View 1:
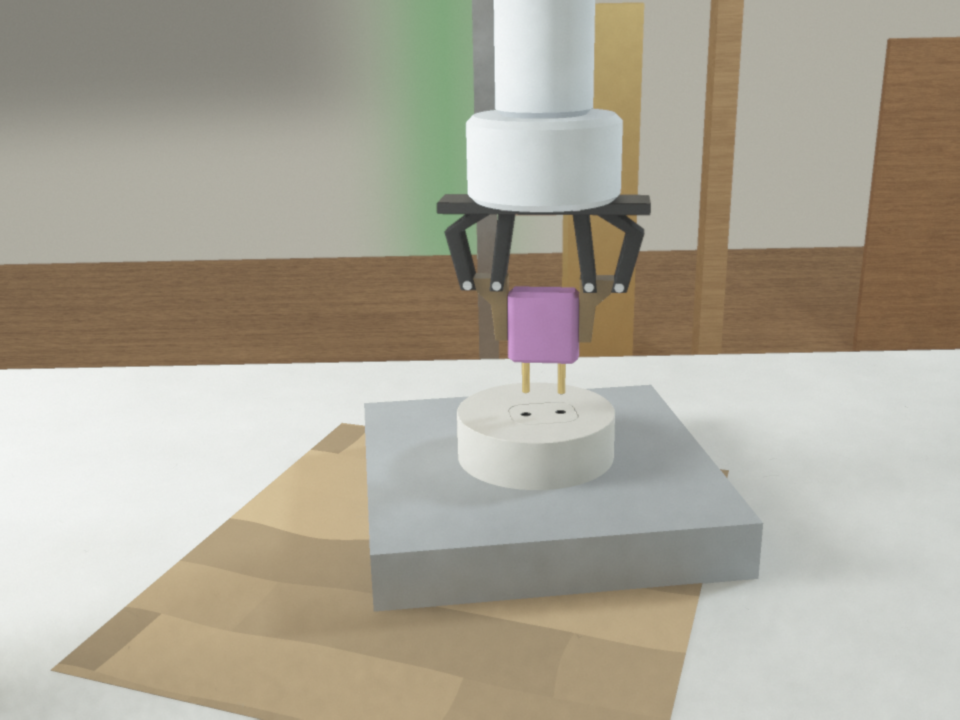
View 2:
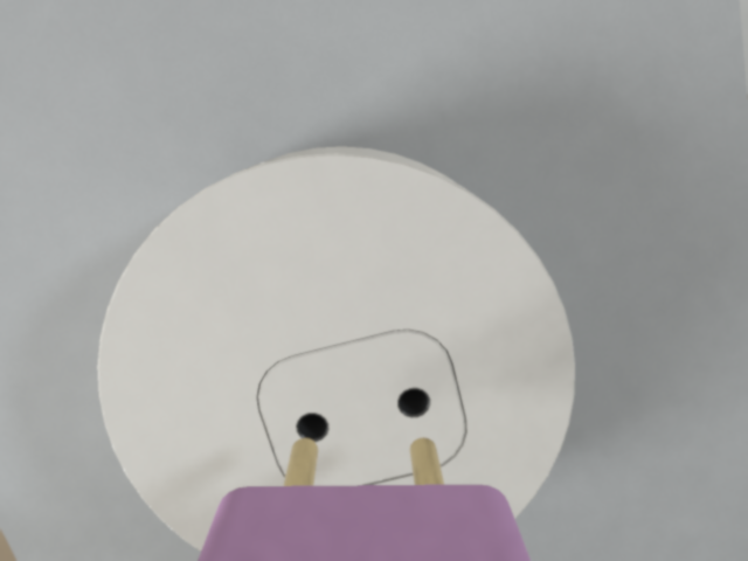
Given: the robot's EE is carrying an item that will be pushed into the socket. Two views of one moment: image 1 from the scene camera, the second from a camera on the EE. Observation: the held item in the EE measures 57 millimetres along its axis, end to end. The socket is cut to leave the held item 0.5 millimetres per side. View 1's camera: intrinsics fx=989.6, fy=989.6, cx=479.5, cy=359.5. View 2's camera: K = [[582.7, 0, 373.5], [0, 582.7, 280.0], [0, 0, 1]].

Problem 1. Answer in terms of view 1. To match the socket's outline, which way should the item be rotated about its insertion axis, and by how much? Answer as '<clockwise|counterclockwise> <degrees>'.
counterclockwise 15
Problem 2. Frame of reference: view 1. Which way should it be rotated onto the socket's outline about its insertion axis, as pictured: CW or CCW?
CCW
